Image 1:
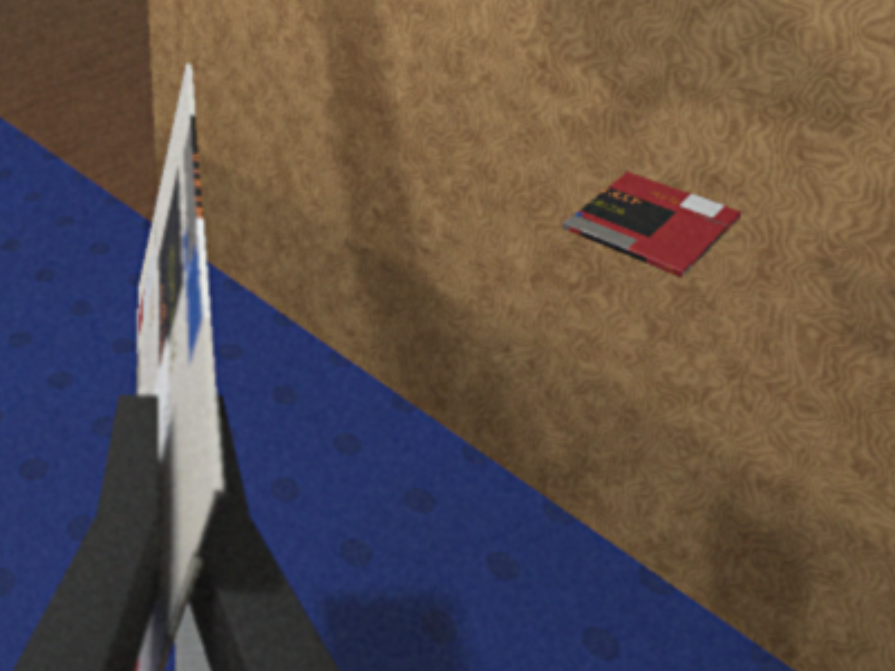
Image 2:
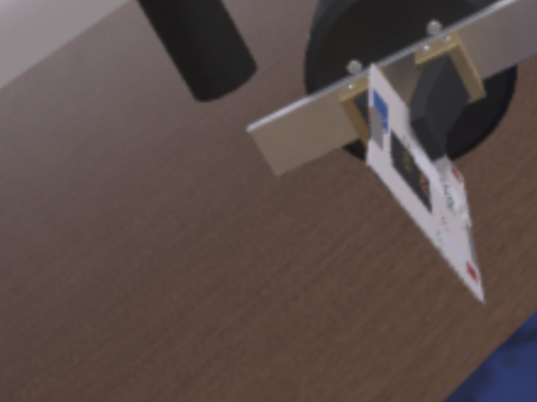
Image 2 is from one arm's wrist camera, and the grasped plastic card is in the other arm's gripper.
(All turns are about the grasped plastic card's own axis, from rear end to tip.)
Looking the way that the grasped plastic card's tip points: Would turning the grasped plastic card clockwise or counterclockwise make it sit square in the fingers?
counterclockwise
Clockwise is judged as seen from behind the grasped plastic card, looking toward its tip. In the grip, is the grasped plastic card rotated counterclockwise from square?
no
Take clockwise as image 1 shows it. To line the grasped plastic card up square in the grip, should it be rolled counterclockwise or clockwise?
counterclockwise
